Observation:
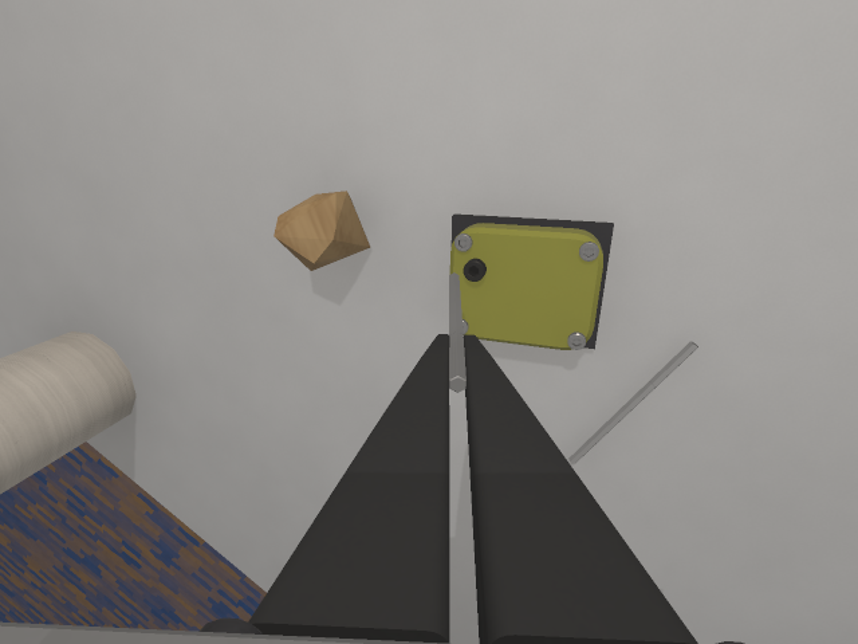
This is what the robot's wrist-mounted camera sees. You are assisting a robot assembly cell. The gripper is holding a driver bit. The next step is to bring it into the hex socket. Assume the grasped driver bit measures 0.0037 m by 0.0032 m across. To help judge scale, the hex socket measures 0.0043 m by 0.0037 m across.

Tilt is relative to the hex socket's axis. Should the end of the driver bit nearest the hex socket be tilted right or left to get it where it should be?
right
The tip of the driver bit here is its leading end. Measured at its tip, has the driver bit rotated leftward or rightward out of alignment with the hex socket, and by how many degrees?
Leftward, 15°
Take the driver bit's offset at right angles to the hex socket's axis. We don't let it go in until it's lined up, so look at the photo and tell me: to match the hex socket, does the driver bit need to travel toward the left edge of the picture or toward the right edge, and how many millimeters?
Toward the right edge, 2.8 mm
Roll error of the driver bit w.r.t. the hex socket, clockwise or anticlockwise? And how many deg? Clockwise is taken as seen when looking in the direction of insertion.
Unclear from this view: somewhere between 24° clockwise and 8° anticlockwise. A closer look or another angle would help.
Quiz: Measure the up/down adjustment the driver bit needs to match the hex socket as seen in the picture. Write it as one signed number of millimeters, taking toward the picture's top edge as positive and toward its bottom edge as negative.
-2.5 mm
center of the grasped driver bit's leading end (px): [454, 277]
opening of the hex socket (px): [473, 271]
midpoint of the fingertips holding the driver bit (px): [456, 344]
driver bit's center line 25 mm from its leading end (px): [455, 302]
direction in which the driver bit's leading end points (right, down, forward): [0.04, -0.37, 0.93]
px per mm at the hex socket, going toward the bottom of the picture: 2.6
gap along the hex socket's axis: 18.7 mm
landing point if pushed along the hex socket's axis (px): [466, 264]
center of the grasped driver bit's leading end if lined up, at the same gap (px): [462, 285]
